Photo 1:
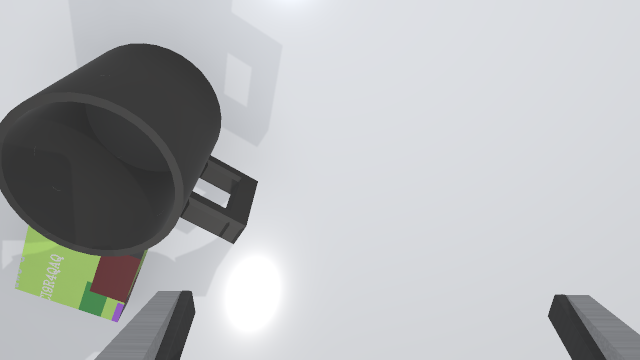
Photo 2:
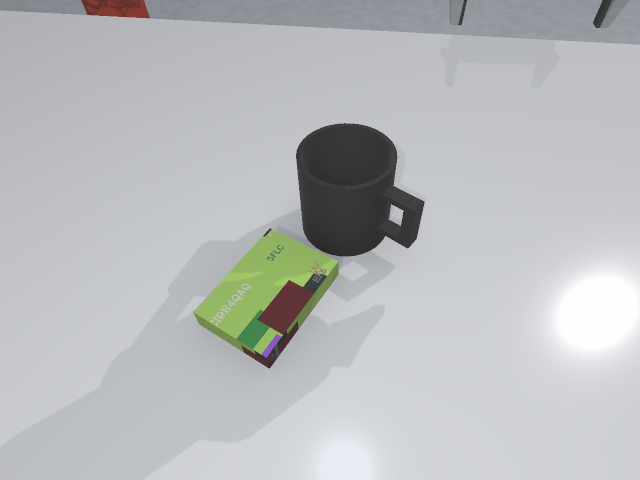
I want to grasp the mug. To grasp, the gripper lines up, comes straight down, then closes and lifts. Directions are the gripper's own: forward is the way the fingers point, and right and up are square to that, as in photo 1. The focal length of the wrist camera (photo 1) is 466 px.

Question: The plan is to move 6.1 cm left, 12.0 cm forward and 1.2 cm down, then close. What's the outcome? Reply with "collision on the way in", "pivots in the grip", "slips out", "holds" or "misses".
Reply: holds
